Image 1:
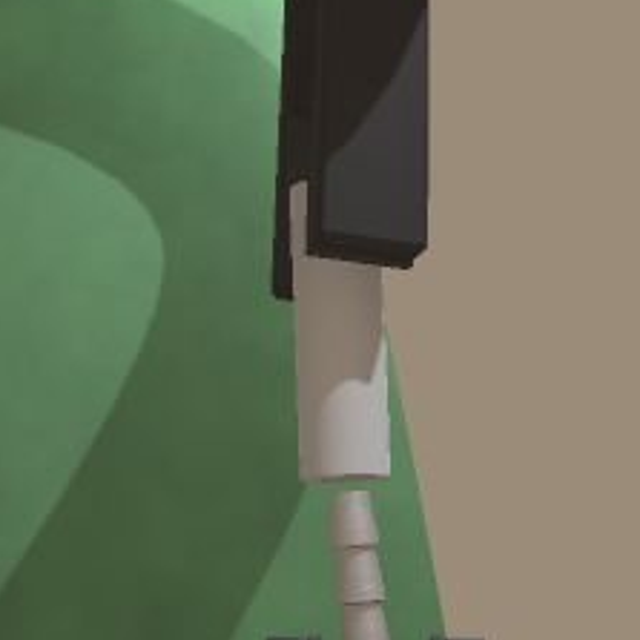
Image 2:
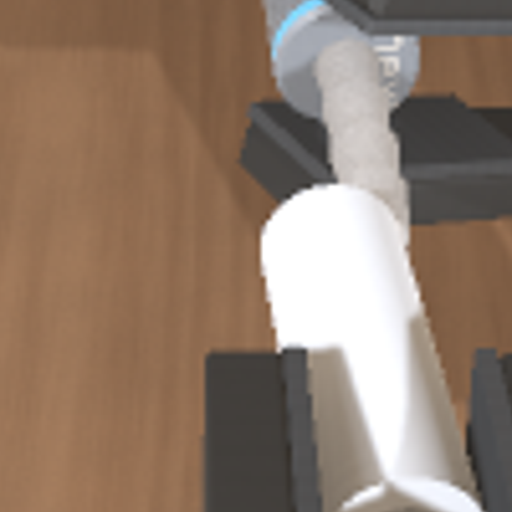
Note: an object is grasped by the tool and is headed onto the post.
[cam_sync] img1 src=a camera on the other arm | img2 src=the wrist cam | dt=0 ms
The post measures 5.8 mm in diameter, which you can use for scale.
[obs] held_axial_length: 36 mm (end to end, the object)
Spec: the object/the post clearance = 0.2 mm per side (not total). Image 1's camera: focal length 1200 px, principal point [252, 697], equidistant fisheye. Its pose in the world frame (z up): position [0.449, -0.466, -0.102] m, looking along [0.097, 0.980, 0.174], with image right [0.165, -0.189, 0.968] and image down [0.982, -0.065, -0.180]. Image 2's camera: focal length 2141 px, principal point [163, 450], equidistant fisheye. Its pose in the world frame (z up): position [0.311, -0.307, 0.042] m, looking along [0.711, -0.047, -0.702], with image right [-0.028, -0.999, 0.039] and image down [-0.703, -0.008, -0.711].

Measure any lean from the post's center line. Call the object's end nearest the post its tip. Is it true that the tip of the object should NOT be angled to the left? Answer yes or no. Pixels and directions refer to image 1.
yes
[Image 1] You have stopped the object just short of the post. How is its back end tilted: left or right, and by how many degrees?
Right, 5°
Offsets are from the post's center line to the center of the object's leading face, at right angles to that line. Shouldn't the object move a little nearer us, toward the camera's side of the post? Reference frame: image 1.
Yes
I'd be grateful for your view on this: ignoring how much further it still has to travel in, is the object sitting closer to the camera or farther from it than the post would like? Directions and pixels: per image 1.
farther
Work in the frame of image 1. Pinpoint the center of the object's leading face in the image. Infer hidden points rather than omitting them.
[345, 480]
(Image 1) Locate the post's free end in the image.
[348, 493]
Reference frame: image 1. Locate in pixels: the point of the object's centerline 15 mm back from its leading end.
[340, 357]
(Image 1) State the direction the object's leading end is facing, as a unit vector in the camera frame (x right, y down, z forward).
[0.03, 0.99, 0.11]
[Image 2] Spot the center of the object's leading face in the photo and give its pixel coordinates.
[330, 243]
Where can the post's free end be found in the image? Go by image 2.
[380, 240]
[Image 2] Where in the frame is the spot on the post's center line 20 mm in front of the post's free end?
[410, 405]
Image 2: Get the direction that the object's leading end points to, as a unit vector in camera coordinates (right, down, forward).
[-0.07, -0.61, 0.79]
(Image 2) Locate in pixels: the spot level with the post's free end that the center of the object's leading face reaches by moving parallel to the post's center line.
[327, 228]
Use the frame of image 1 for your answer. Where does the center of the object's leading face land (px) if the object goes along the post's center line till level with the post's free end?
[347, 496]
